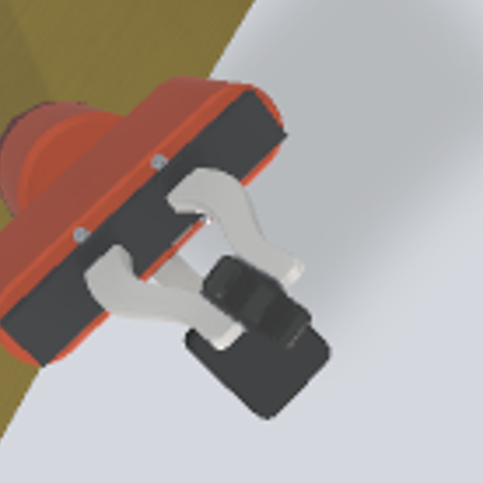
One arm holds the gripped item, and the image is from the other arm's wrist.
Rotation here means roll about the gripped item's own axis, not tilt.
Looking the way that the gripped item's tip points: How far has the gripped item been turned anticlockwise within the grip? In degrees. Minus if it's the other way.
-9
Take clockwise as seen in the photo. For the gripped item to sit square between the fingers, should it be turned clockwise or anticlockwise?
clockwise
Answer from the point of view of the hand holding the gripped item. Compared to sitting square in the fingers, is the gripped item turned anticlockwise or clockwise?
clockwise
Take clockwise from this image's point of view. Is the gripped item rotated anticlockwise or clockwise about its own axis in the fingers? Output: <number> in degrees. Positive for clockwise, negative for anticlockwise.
-9
